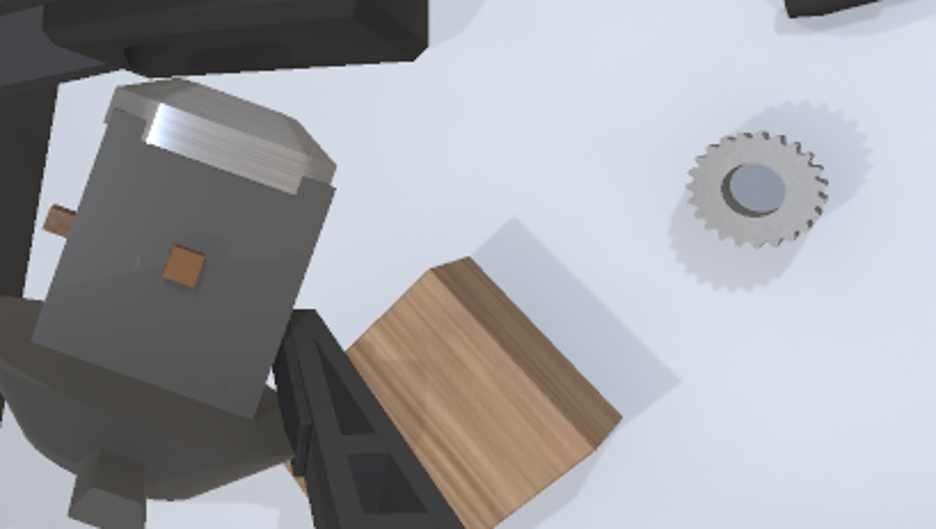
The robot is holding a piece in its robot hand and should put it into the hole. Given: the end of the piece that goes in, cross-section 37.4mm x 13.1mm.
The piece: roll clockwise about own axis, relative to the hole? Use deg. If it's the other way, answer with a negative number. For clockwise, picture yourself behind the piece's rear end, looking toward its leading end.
34
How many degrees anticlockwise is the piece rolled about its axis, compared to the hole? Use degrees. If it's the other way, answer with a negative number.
-34
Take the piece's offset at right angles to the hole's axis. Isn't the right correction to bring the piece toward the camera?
Yes
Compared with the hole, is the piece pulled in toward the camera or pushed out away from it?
Pushed out
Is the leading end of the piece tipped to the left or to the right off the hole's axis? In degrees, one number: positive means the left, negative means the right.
-17
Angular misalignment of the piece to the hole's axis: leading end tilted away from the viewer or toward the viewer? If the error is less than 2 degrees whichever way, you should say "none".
Toward
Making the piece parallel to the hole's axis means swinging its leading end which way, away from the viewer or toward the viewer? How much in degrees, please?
Away, 8 degrees
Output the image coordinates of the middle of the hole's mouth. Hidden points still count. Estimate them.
x=227, y=52
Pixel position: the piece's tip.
x=239, y=98
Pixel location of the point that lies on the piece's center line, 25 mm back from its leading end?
x=184, y=252
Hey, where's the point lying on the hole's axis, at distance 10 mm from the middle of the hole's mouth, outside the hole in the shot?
x=224, y=118
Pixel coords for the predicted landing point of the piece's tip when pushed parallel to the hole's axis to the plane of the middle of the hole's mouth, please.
x=241, y=57
